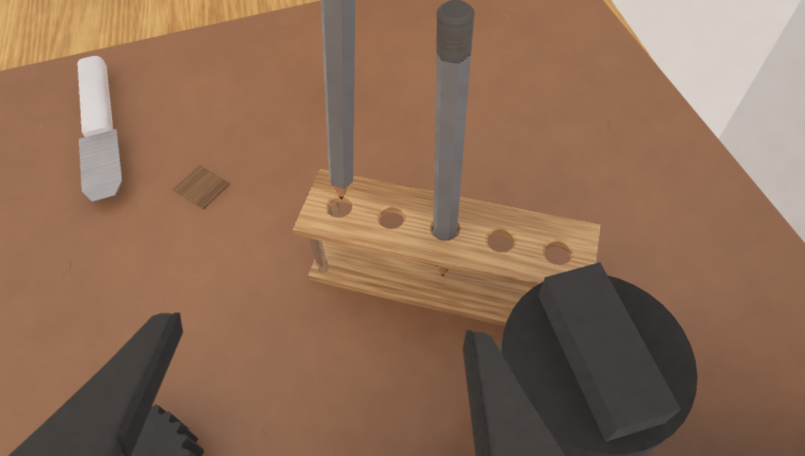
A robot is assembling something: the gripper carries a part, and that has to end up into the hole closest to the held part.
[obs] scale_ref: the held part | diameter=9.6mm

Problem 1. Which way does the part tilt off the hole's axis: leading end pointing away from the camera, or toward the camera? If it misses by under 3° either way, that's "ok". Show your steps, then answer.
Leading end at [341, 198]
50 mm back along its center line: [339, 114]
If it were straight, that would be at [323, 107]
The difference has a component of 9.1 px toward the camera
At about 2.19 px/mm, that's 9.1 / 2.19 = 4.2 mm
Its tail end leans asin(4.2 / 50) = 5° that way, so its leading end points away from the camera
Answer: away
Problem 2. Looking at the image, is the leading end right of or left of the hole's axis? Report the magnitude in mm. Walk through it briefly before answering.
Leading end at [341, 198], hole at [339, 206]
Gap along the axis ≈ 5.5 mm
Pushed straight in, it lands at [342, 206]
Its miss has a component of 3.4 px right
Scale that way ≈ 2.48 px/mm
Offset = 3.4 / 2.48 = 1.4 mm
Answer: 1.4 mm right
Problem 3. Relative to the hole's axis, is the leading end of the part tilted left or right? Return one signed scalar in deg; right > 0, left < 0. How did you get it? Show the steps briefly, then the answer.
Leading end at [341, 198]
50 mm back along its center line: [339, 114]
If it were straight, that would be at [323, 107]
The difference has a component of 14.5 px right
At about 3.07 px/mm, that's 14.5 / 3.07 = 4.7 mm
Its tail end leans asin(4.7 / 50) = 5° that way, so its leading end points left
Answer: -5
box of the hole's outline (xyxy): [326, 195, 352, 216]
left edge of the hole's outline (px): [326, 208]
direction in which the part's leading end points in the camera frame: [-0.08, 0.50, 0.86]
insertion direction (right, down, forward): [0.03, 0.56, 0.83]
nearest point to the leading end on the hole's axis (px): [337, 197]
